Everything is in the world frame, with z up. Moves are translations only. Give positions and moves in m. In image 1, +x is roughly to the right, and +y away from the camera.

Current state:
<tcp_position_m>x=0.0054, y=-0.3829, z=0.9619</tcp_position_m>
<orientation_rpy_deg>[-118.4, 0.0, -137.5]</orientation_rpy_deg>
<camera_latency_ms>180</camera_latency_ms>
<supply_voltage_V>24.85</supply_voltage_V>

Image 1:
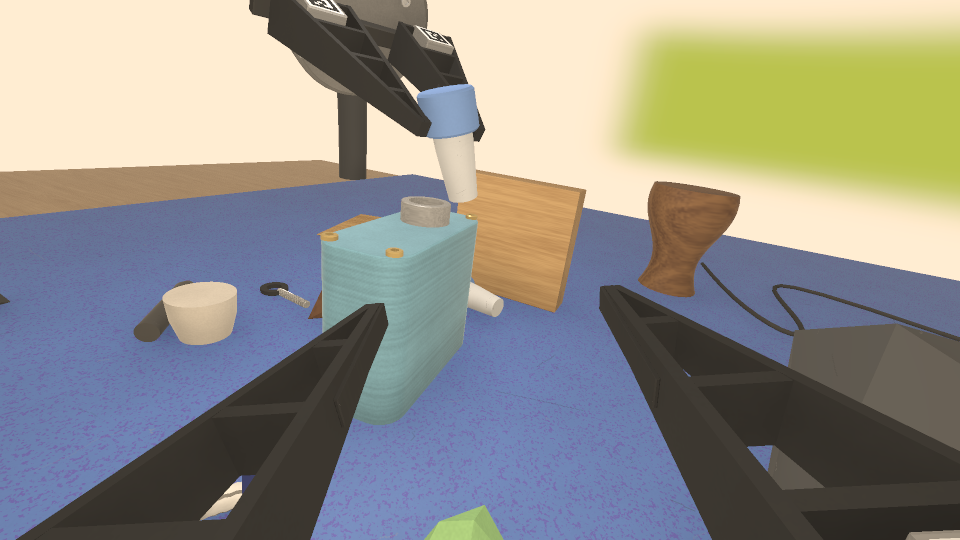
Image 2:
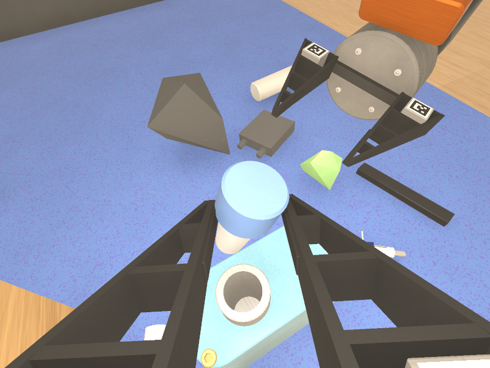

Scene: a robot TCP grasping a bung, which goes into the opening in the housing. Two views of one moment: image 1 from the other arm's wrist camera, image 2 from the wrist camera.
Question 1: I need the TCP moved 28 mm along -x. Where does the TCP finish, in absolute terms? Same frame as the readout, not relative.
x=-0.0226, y=-0.3829, z=0.9619

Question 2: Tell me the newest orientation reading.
[-118.4, 0.0, -137.5]
